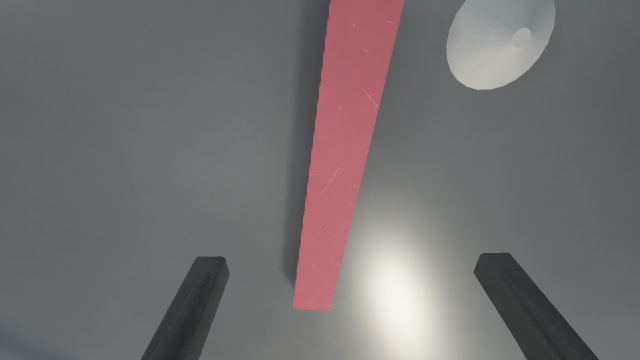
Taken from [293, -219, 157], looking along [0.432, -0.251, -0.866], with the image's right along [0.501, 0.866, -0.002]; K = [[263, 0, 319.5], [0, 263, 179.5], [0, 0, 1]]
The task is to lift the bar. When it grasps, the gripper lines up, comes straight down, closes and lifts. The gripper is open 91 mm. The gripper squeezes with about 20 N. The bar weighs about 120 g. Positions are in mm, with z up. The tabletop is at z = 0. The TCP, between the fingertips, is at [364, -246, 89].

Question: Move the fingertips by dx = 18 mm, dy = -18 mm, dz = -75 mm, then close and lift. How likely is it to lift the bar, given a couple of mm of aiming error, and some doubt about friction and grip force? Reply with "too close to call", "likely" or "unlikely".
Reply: likely

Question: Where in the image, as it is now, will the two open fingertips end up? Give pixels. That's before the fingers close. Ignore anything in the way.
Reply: [258, 203] and [396, 201]

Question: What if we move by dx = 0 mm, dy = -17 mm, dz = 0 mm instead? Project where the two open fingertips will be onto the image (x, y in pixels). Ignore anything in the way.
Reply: [194, 281] and [431, 278]

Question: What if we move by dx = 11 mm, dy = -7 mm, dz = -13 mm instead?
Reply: [240, 263] and [450, 261]

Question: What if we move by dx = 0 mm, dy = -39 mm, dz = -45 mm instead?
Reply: [198, 226] and [363, 224]

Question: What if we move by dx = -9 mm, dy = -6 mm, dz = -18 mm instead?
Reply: [216, 224] and [432, 221]

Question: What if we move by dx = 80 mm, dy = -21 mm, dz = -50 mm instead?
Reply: [302, 291] and [436, 289]

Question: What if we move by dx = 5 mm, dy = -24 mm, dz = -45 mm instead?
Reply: [224, 222] and [391, 220]

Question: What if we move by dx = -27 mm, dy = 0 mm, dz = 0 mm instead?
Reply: [173, 214] and [454, 211]
